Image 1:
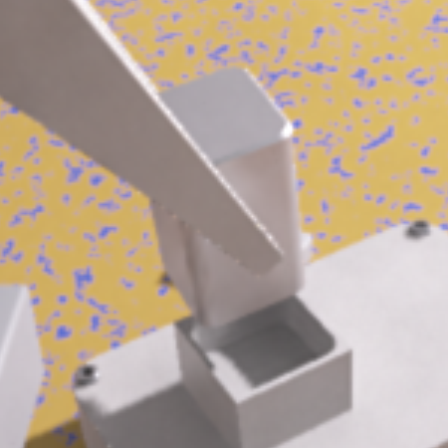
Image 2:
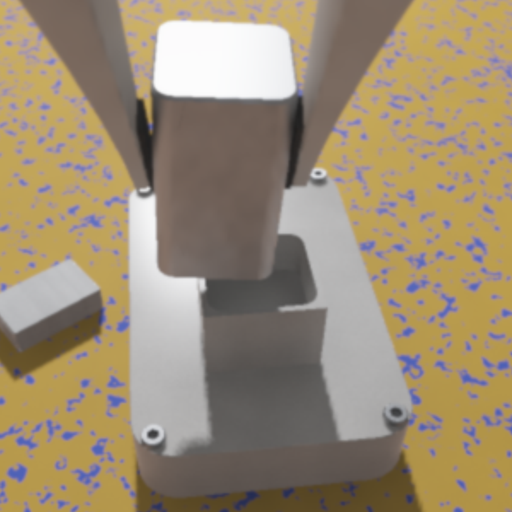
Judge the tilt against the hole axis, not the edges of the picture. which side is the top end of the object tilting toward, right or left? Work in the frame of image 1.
left

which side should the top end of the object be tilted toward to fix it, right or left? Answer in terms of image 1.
right

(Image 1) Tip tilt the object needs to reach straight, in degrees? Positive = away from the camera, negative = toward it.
-5°

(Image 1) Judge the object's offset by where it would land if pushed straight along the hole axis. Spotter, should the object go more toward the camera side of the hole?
Yes

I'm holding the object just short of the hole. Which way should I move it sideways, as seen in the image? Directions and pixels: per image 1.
Right.

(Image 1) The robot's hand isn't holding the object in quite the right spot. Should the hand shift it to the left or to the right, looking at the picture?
It should shift it to the right.

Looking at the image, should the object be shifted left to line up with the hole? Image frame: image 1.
No

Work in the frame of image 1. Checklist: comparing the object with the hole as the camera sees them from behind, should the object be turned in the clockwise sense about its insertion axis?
No

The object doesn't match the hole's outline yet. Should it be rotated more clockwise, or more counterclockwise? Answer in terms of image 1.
It should be rotated more counterclockwise.

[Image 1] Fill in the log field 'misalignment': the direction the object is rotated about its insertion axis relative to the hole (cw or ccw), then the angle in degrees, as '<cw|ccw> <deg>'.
cw 5
